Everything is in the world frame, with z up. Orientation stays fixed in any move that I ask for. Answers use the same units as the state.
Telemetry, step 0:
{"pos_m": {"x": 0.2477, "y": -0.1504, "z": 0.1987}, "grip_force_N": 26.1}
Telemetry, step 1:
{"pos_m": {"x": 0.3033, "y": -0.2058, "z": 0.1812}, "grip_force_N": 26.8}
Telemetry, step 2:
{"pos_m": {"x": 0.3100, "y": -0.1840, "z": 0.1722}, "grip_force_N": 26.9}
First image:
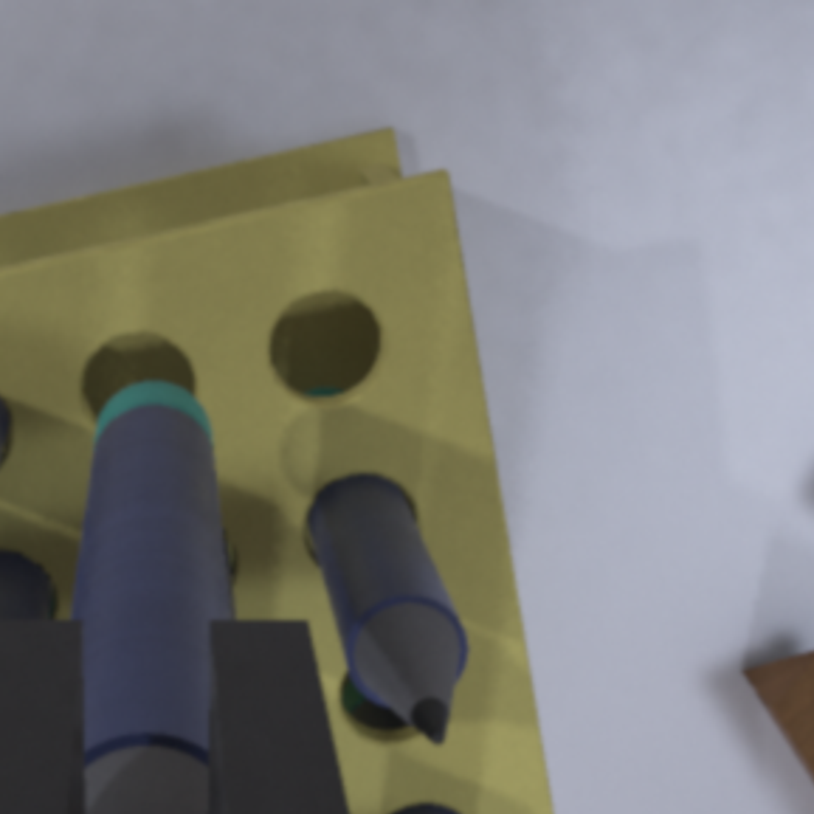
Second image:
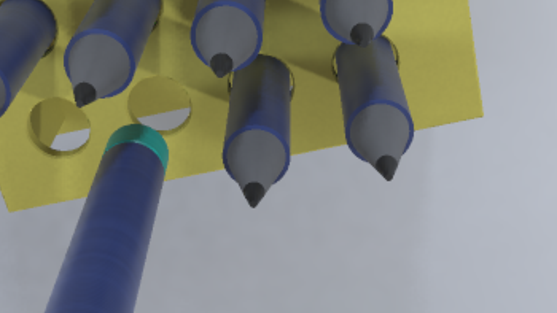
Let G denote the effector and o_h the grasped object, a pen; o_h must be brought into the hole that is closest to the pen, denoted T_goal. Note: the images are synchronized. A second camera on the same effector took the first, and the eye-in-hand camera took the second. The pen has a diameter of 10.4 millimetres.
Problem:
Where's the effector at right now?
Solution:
{"x": 0.3100, "y": -0.1840, "z": 0.1722}
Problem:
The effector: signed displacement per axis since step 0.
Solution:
{"x": 0.0623, "y": -0.0336, "z": -0.0265}
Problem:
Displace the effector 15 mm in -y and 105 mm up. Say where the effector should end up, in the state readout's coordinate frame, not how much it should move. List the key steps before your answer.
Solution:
Now at {"x": 0.3100, "y": -0.1840, "z": 0.1722}
Move by {"x": 0.0000, "y": -0.0150, "z": 0.1050}
x: 0.3100 + 0.0000 = 0.3100
y: -0.1840 - 0.0150 = -0.1990
z: 0.1722 + 0.1050 = 0.2772
Answer: {"x": 0.3100, "y": -0.1990, "z": 0.2772}
